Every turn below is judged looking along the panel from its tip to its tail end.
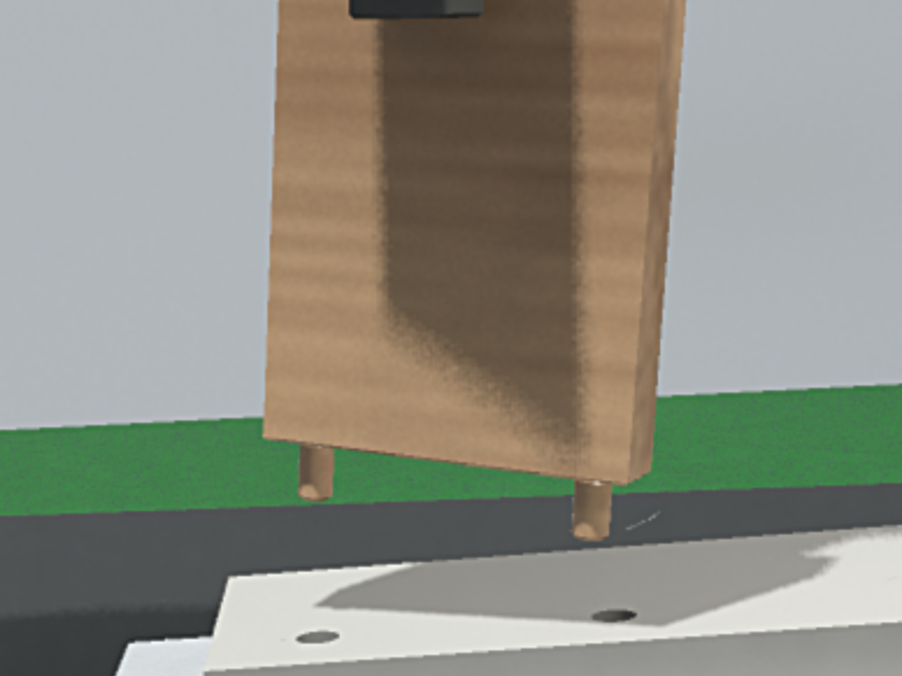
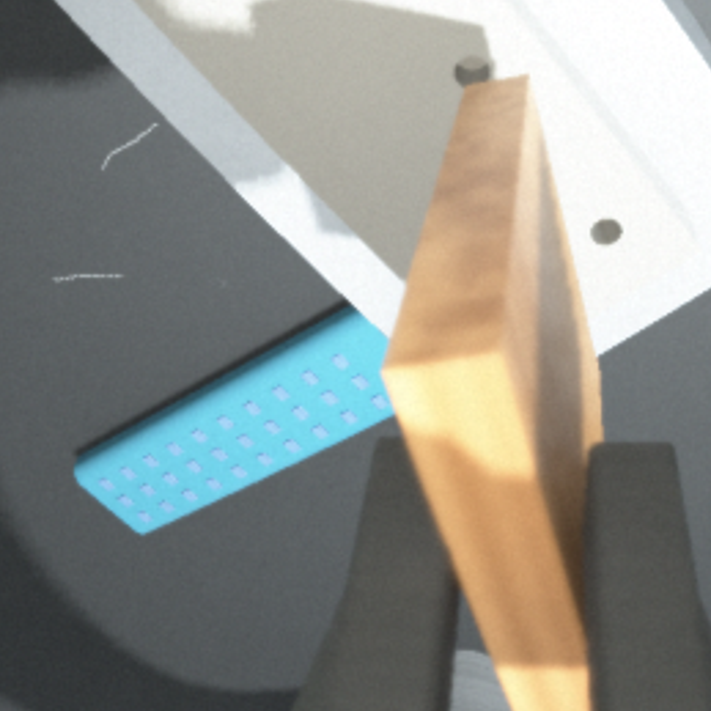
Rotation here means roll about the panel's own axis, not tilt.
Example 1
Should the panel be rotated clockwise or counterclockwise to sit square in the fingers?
counterclockwise

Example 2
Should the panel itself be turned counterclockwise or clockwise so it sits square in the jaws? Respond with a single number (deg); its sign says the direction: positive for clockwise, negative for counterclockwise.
-14
